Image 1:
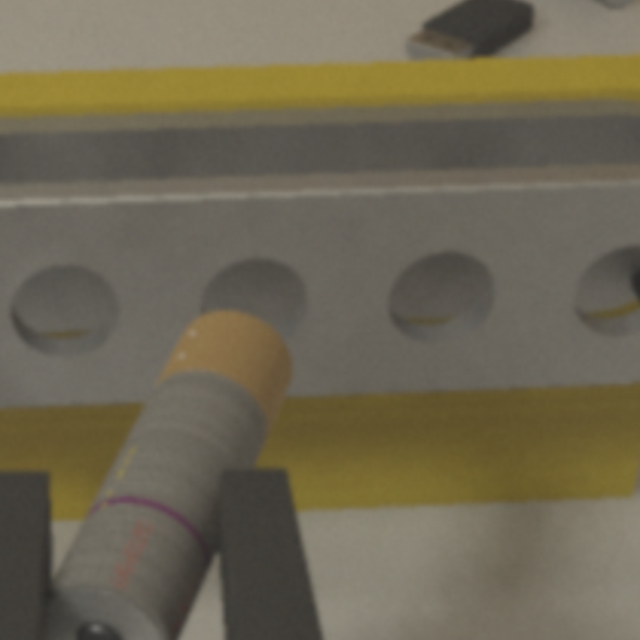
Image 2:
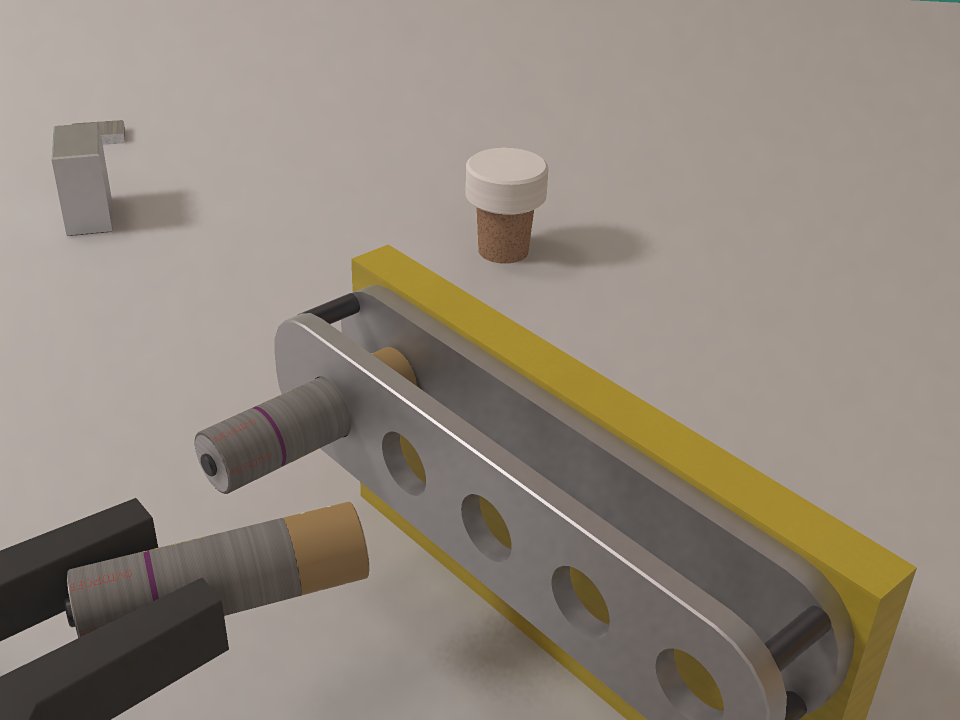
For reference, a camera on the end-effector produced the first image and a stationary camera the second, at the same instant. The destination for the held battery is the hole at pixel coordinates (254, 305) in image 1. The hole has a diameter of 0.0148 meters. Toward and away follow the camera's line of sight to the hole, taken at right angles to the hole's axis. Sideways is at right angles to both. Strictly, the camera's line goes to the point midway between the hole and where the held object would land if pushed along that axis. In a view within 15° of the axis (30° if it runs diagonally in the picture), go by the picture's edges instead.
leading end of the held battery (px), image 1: [236, 359]
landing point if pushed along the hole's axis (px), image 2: [468, 478]
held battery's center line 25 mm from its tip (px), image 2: [222, 574]
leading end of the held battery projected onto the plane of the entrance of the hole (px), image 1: [215, 247]
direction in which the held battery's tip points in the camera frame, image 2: [0.94, -0.20, 0.29]
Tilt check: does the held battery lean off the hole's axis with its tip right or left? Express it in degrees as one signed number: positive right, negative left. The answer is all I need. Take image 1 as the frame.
21
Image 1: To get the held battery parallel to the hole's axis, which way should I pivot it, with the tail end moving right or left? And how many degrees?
21° right
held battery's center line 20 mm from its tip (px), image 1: [188, 458]
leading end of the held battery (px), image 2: [359, 539]
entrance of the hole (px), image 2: [485, 528]
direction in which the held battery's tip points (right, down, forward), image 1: [0.31, -0.61, 0.73]
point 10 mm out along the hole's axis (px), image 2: [447, 551]
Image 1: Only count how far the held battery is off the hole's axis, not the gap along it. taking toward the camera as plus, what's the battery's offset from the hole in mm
+10.1 mm
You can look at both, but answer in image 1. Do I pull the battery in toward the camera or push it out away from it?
Push it out away from the camera, 10.1 mm.
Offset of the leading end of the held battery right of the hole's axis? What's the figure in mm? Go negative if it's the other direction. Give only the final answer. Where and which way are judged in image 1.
-3.6
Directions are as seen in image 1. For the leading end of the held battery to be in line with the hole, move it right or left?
right
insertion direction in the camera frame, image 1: [-0.06, -0.62, 0.78]
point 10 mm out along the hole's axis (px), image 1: [262, 346]
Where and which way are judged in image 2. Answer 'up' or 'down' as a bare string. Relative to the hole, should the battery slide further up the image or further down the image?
down
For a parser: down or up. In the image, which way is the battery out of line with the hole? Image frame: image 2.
up
